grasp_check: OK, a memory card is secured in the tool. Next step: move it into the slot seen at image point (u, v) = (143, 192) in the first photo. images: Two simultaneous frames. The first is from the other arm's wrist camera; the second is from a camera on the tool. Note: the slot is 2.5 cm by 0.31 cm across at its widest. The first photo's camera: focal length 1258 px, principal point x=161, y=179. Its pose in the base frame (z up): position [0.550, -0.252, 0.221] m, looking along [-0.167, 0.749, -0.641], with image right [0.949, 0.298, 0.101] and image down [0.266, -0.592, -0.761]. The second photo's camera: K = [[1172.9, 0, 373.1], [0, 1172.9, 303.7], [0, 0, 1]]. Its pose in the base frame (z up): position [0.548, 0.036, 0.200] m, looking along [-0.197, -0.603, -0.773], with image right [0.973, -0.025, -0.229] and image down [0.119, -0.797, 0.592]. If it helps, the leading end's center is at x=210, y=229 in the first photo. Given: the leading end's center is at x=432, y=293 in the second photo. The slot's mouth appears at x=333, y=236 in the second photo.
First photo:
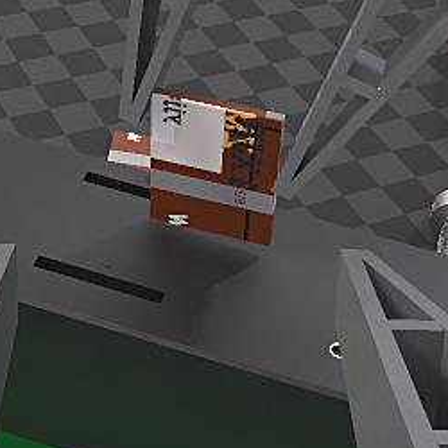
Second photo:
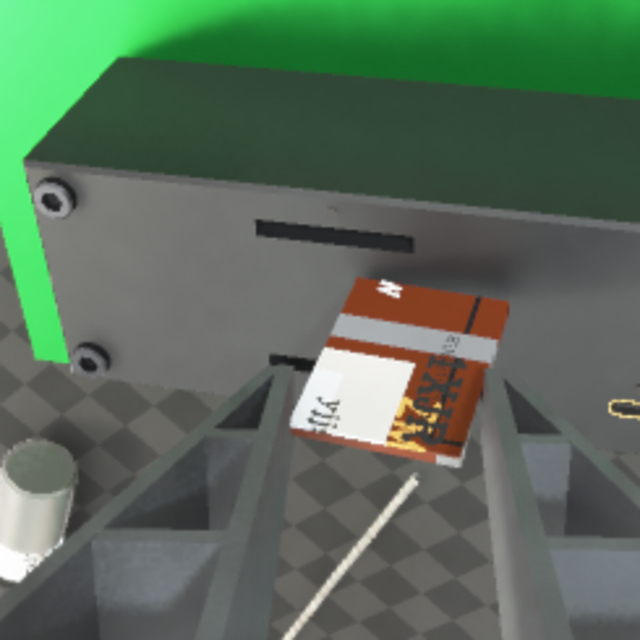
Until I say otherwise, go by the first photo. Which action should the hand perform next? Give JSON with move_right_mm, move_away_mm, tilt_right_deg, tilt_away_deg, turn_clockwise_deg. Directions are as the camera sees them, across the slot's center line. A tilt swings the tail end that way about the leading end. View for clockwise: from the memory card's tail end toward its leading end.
{"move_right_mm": -14.2, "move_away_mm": 10.2, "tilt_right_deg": 4, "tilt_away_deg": 4, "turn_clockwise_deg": 0}
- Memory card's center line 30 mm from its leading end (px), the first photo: x=217, y=111
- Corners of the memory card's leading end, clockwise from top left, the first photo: x=153, y=211, x=271, y=239, x=268, y=247, x=149, y=219
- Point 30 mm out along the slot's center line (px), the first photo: x=158, y=71
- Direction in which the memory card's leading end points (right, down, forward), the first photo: [-0.02, 0.72, 0.69]
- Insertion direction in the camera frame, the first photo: [-0.10, 0.76, 0.64]
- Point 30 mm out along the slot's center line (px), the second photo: x=276, y=359
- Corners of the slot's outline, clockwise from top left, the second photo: x=254, y=219, x=413, y=236, x=413, y=253, x=256, y=236
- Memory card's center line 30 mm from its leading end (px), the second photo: x=377, y=435
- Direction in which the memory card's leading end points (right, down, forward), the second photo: [0.29, -0.65, 0.71]
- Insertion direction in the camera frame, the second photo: [0.23, -0.59, 0.77]
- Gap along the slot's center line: 0.19 cm
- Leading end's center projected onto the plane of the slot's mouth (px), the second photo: x=435, y=286
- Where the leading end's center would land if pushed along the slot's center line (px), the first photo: x=209, y=236
